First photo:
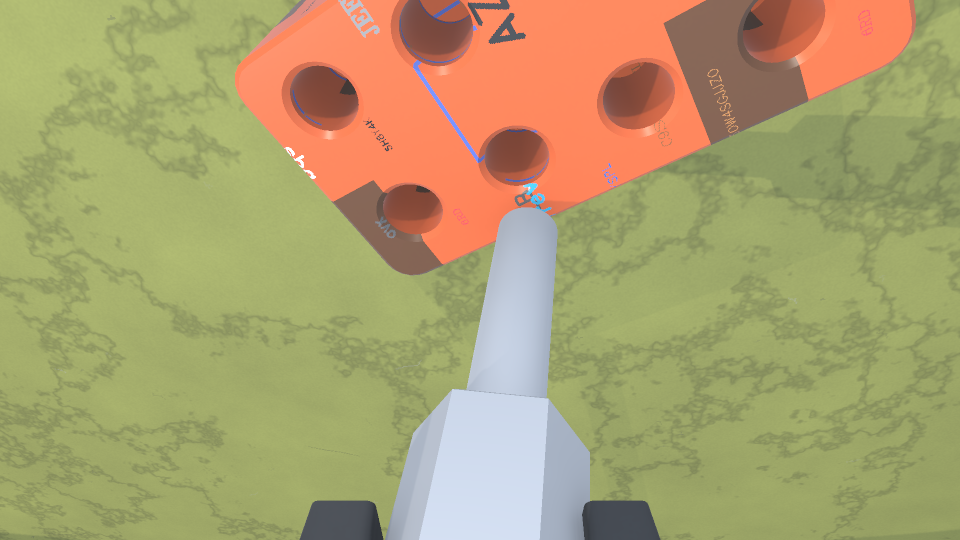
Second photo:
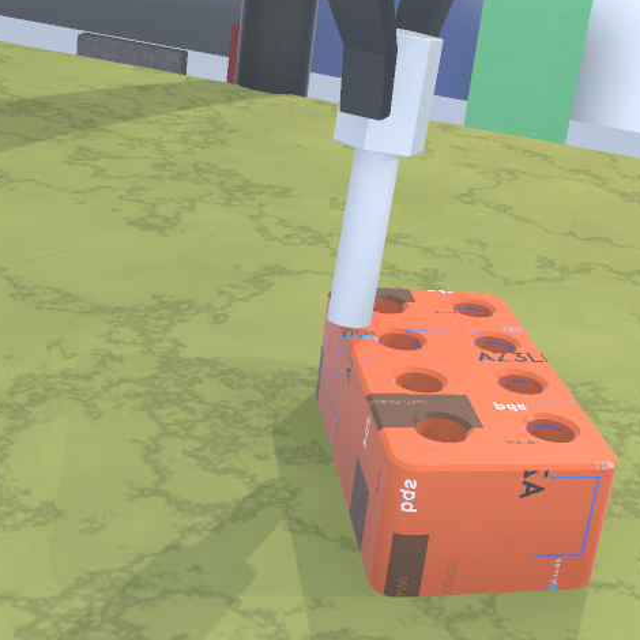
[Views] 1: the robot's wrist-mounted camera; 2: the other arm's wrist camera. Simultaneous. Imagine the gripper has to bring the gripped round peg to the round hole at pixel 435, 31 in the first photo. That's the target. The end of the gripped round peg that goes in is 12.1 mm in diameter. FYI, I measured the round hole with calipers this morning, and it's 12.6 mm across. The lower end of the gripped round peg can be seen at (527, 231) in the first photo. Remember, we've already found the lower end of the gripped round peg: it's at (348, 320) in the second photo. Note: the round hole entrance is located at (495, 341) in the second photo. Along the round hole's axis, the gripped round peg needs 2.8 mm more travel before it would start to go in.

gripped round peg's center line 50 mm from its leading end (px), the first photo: (500, 440)
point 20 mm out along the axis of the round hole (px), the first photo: (420, 79)
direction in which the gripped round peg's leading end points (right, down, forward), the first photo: [0.14, -0.64, 0.76]
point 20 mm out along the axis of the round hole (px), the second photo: (507, 277)
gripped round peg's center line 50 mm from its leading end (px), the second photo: (378, 145)
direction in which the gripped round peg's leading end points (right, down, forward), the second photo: [-0.19, 0.95, 0.23]
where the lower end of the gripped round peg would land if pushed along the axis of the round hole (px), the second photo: (347, 329)
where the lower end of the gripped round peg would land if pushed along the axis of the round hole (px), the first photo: (527, 224)
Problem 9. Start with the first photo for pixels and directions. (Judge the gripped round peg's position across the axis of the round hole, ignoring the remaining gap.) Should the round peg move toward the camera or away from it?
toward
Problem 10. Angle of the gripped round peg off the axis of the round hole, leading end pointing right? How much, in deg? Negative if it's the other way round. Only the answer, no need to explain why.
5.3
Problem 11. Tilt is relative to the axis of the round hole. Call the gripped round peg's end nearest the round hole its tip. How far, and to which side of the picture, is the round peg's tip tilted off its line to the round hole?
5.3° to the right
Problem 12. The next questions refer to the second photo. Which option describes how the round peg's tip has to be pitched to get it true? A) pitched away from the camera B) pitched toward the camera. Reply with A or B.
A
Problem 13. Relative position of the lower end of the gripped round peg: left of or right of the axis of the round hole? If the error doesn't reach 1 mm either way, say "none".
left
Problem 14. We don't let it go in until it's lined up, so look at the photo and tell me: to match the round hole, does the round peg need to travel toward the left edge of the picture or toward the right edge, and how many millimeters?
Toward the right edge, 42 mm
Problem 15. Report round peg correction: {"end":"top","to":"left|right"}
{"end":"top","to":"left"}
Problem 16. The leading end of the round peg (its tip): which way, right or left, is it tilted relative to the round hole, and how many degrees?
Left, 1.5°
